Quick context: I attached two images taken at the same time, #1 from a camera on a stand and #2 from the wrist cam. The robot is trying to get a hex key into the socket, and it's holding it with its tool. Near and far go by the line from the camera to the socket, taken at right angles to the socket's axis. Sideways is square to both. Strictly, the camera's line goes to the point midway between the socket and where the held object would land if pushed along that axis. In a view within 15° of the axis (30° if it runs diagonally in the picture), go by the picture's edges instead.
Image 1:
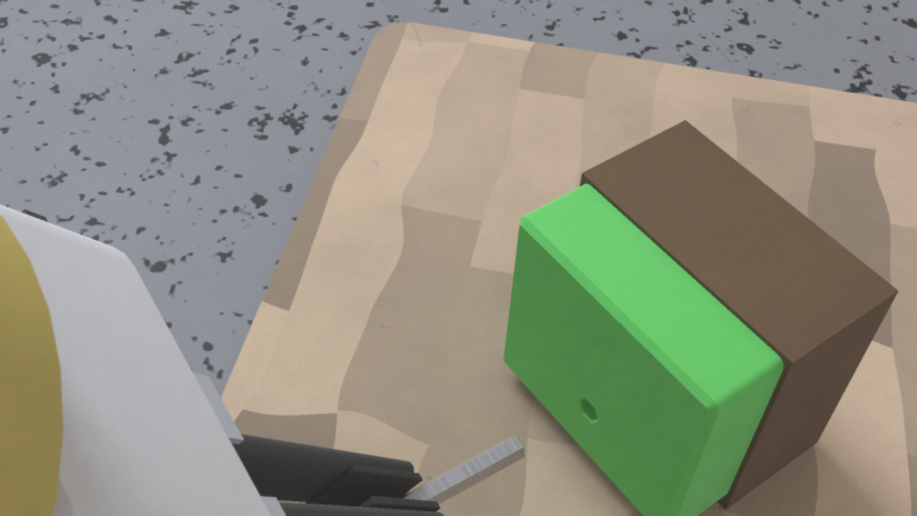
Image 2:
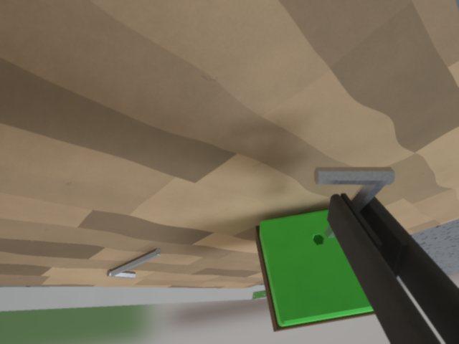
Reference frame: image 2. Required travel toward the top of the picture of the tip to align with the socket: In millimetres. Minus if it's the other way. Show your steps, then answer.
Tip at (329, 233), socket at (318, 239)
Gap along the axis ≈ 24.2 mm
Pushed straight in, it lands at (320, 245)
Its miss has a component of 6.7 px toward the bottom of the picture
Scale that way ≈ 1.55 px/mm
Offset = 6.7 / 1.55 = 4.3 mm
So: 4.3
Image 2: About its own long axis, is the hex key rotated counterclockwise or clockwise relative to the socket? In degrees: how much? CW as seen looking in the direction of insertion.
Clockwise, 9 degrees
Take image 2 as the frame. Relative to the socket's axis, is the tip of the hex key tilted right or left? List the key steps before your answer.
Tip at (329, 233)
50 mm back along its center line: (363, 195)
If it were straight, that would be at (356, 193)
The difference has a component of 6.7 px right
At about 2.49 px/mm, that's 6.7 / 2.49 = 2.7 mm
Its rear end leans asin(2.7 / 50) = 3° that way, so its tip points left
So: Left
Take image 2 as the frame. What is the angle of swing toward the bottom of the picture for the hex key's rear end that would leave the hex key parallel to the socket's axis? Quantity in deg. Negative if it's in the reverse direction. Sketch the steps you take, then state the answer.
Tip at (329, 233)
50 mm back along its center line: (363, 195)
If it were straight, that would be at (356, 193)
The difference has a component of 2.5 px toward the bottom of the picture
At about 2.24 px/mm, that's 2.5 / 2.24 = 1.1 mm
Its rear end leans asin(1.1 / 50) = 1° that way, so its tip points toward the top of the picture
So: -1
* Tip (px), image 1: (518, 446)
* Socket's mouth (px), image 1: (587, 410)
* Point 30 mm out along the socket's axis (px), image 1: (500, 466)
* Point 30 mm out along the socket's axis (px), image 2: (328, 222)
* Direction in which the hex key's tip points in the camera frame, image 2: [0.03, 0.50, 0.86]
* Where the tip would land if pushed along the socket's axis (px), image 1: (589, 401)
